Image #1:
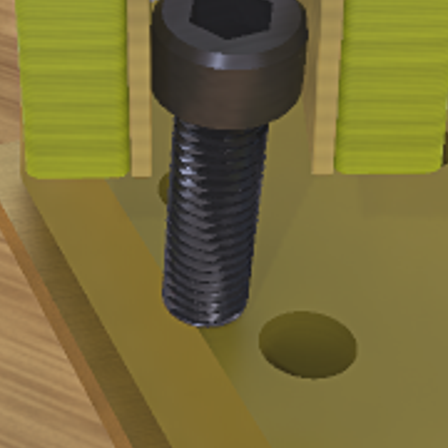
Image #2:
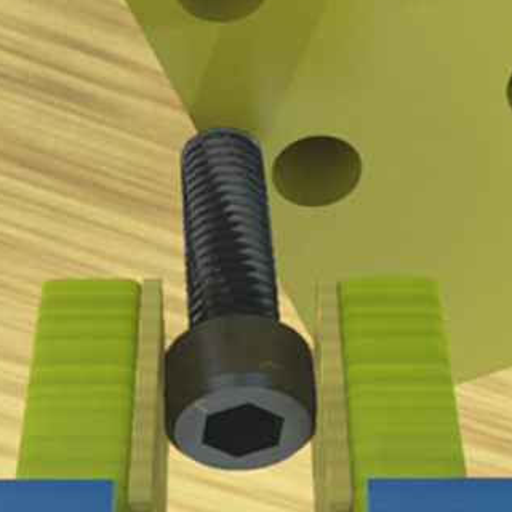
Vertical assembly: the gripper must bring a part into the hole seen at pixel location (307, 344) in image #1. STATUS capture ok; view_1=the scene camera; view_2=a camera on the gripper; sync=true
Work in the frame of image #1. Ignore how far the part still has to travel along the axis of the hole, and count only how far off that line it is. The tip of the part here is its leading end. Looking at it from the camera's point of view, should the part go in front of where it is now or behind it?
front
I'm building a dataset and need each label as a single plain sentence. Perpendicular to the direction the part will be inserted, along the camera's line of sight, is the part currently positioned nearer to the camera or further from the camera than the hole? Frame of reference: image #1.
It is positioned further from the camera.
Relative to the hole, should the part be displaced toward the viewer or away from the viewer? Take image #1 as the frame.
Toward the viewer
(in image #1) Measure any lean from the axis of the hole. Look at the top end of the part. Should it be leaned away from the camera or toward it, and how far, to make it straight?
Away from the camera, 3.8 degrees
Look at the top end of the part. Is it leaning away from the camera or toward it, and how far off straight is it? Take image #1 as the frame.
Toward the camera, 3.8 degrees
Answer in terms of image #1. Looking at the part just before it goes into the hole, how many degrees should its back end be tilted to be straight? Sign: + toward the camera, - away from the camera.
-3.8°
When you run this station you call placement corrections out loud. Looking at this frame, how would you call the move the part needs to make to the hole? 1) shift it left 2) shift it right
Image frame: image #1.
2
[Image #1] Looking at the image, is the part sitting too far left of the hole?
Yes
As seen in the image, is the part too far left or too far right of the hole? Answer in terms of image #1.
Too far left
